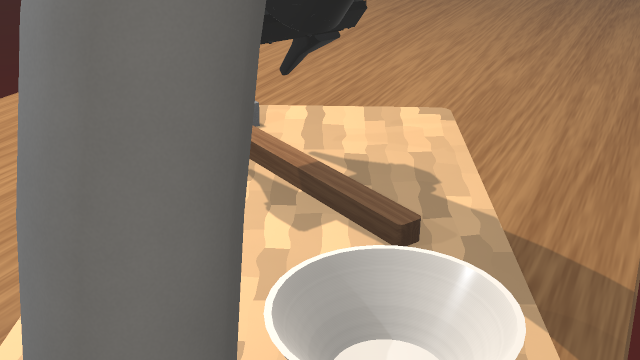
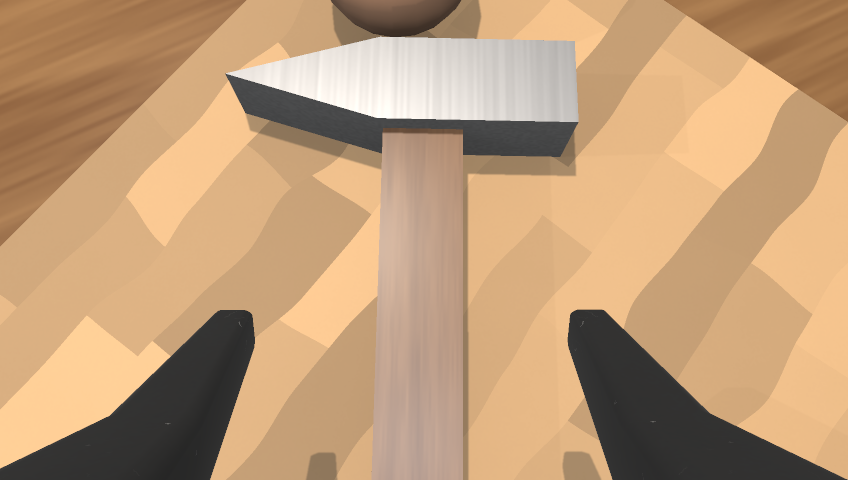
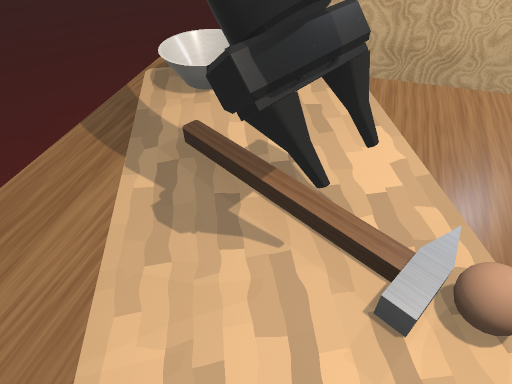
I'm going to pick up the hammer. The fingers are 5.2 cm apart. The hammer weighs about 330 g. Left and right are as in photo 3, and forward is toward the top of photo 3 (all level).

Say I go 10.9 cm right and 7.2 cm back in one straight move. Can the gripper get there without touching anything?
Yes.
